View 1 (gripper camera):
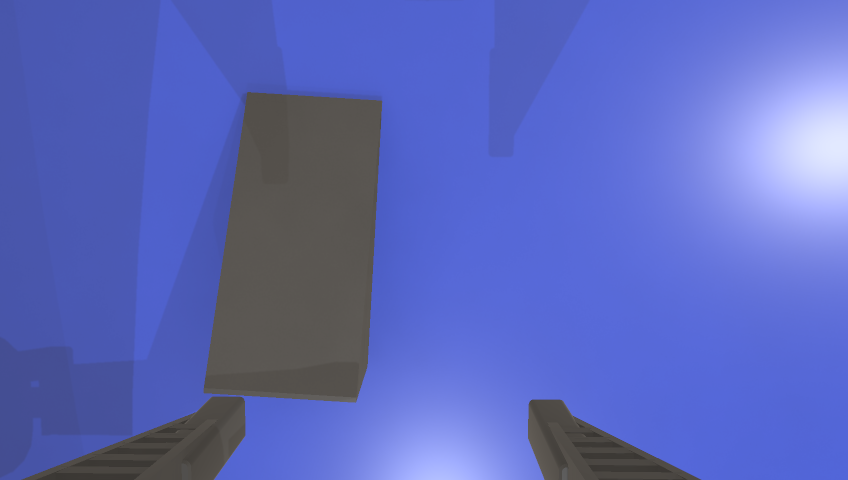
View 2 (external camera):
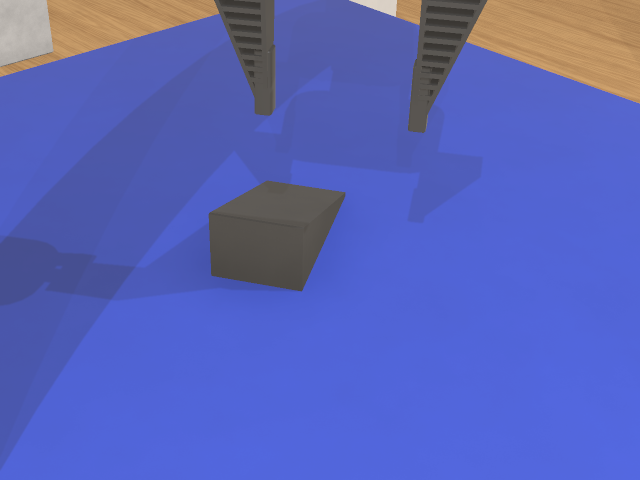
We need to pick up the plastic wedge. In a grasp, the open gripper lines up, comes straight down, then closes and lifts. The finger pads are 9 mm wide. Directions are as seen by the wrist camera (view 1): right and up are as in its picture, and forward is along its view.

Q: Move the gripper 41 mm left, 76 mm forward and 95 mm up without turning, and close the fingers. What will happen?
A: The fingers miss it, and close on air.

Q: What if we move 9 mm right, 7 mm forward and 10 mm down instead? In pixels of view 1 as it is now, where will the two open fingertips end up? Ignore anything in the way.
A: [283, 447] and [554, 450]

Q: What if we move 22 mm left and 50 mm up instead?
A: [161, 230] and [443, 232]
